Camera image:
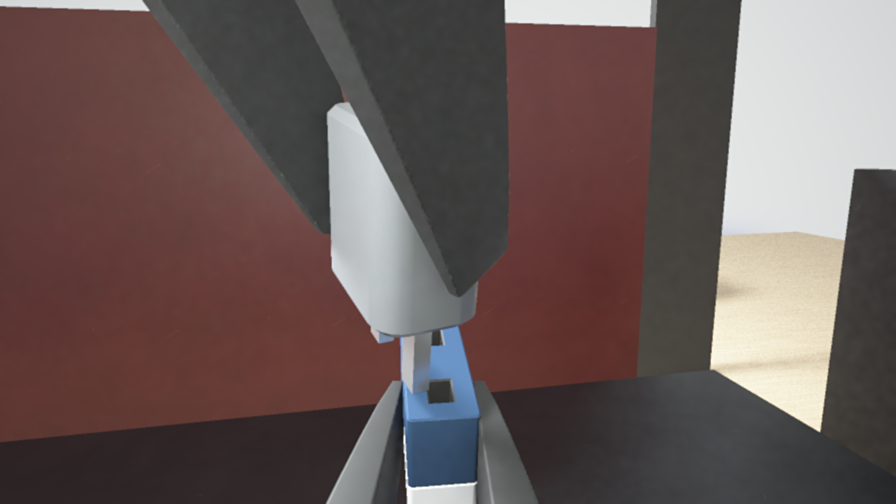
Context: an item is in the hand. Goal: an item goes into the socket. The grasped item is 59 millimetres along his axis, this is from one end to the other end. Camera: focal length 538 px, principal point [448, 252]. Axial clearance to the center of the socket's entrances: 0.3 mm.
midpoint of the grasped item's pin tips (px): [397, 359]
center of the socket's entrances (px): [435, 361]
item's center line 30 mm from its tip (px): [400, 246]
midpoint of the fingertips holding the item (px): [405, 244]
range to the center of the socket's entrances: 13.4 cm
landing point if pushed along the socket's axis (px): [397, 360]
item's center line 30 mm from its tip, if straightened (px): [395, 247]
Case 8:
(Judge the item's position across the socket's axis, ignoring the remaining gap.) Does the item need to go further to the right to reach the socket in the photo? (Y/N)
Y
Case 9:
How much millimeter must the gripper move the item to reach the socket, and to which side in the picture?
9.3 mm to the right
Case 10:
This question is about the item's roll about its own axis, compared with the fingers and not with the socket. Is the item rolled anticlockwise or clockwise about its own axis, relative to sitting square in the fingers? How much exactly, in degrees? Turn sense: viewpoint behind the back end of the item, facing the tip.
clockwise, 20 deg
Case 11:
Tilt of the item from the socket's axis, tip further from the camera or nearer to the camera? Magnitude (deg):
nearer, 1 deg
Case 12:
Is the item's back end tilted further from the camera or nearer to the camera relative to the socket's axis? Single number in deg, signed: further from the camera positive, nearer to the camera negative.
1
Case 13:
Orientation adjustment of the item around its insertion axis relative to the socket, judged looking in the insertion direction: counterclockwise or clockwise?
clockwise
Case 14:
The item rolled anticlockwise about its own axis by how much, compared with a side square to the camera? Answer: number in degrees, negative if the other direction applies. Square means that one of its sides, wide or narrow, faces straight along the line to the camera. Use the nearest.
22
